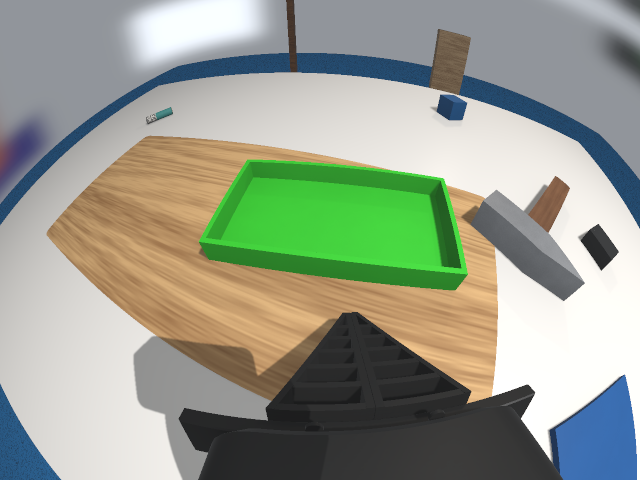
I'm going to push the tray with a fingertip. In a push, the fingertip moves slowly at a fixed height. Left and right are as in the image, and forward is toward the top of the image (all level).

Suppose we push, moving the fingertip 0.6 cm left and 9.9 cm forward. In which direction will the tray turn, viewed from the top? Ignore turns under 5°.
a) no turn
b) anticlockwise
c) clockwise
a

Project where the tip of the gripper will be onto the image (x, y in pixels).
(333, 199)

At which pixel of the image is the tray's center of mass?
(337, 217)

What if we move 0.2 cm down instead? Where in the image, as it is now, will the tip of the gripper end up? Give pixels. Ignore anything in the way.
(349, 325)

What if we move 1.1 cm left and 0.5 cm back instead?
(329, 333)
